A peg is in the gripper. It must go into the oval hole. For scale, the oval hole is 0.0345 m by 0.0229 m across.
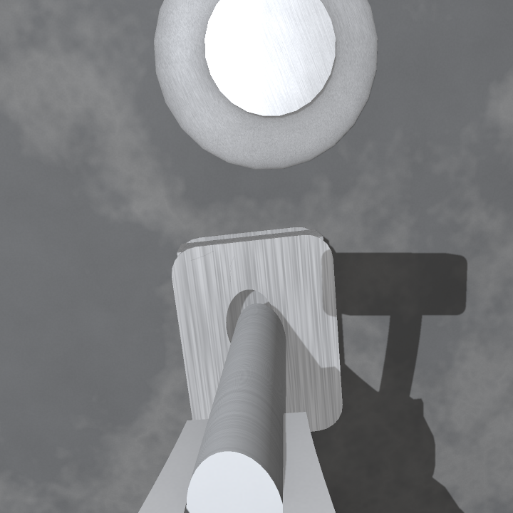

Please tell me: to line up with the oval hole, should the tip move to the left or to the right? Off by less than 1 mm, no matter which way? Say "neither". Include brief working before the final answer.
Tip at [260, 339], oval hole at [251, 325]
Gap along the axis ≈ 8.0 mm
Pushed straight in, it lands at [259, 332]
Its miss has a component of 6.6 px to the right
Scale that way ≈ 2.18 px/mm
Offset = 6.6 / 2.18 = 3.0 mm
Final answer: Left

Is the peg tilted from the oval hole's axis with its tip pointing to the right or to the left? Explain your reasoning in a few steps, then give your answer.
Tip at [260, 339]
50 mm back along its center line: [252, 397]
If it were straight, that would be at [271, 397]
The difference has a component of 19.1 px to the left
At about 2.96 px/mm, that's 19.1 / 2.96 = 6.5 mm
Its tail end leans asin(6.5 / 50) = 7° that way, so its tip points to the right
Final answer: Right

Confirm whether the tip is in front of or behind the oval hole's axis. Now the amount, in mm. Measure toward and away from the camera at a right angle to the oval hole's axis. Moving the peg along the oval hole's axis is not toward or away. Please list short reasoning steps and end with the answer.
Tip at [260, 339], oval hole at [251, 325]
Gap along the axis ≈ 8.0 mm
Pushed straight in, it lands at [259, 332]
Its miss has a component of 8.8 px away from the viewer
Scale that way ≈ 2.05 px/mm
Offset = 8.8 / 2.05 = 4.3 mm
Final answer: Behind, 4.3 mm

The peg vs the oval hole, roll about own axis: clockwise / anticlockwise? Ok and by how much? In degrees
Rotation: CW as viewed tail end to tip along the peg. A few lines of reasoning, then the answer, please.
Across its tip, its midline runs from [235, 341] to [285, 337]
Matched to the oval hole, that would run from [235, 341] to [285, 338]
So it's rolled about 1° anticlockwise
Final answer: Anticlockwise, 1°

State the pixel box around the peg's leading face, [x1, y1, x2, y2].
[235, 303, 285, 374]

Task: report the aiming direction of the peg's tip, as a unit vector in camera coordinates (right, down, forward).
[0.07, -0.22, 0.97]

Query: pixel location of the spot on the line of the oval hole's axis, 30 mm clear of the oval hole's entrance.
[255, 352]

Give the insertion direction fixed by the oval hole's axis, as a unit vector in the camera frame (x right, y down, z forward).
[-0.06, -0.22, 0.97]
